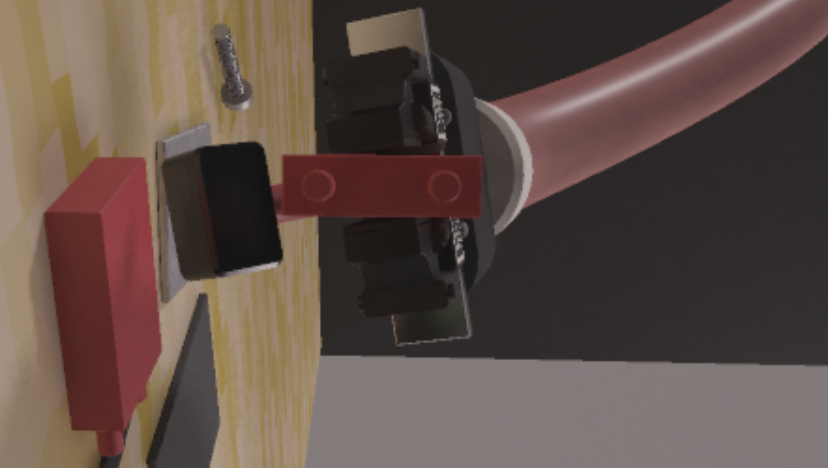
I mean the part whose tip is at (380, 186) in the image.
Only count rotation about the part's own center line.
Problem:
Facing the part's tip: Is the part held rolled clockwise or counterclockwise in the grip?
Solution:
Clockwise
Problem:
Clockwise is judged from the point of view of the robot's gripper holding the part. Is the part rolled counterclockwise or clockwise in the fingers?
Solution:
Counterclockwise
